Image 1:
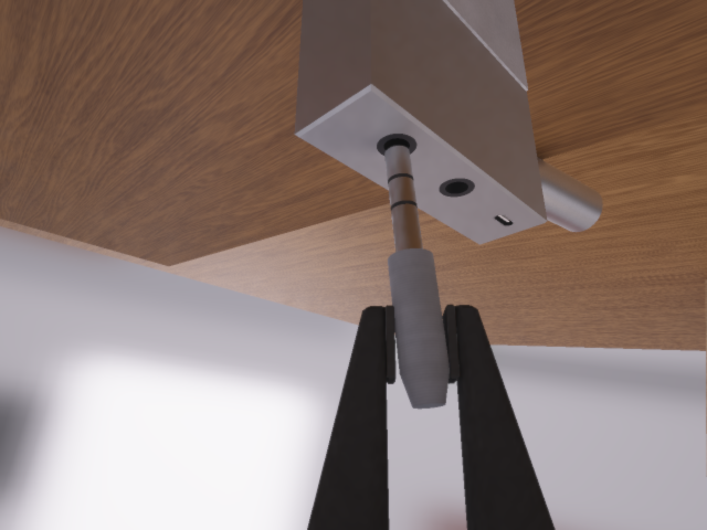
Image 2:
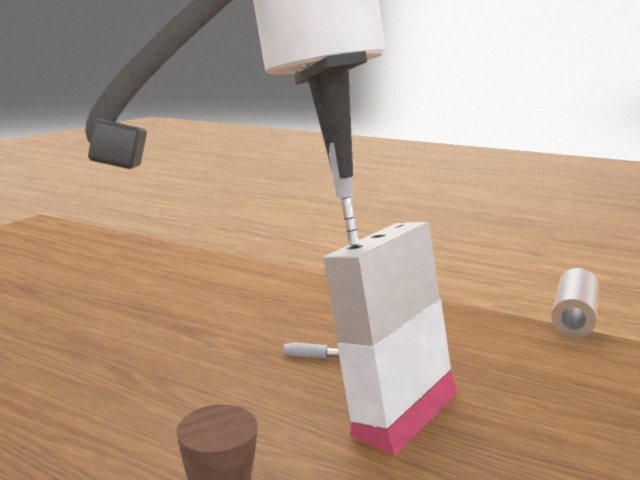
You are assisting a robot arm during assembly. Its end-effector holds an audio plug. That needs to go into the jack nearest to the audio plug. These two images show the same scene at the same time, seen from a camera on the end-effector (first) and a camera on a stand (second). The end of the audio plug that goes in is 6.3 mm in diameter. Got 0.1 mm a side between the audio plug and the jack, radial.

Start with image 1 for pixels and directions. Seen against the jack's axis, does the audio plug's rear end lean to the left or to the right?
Right

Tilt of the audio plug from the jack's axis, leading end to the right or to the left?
Left

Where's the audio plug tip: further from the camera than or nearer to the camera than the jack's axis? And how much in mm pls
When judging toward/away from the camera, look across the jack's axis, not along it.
0.0 mm

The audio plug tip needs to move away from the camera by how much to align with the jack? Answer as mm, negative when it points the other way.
0.0
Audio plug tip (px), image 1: [396, 150]
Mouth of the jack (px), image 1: [396, 146]
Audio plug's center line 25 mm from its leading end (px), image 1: [407, 238]
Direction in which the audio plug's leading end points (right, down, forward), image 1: [-0.07, -0.91, 0.40]
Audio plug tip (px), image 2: [354, 245]
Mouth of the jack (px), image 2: [354, 247]
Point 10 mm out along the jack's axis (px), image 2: [352, 231]
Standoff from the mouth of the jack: 1.3 mm
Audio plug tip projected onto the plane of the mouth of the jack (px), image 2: [354, 247]
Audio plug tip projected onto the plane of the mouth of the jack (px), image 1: [396, 146]
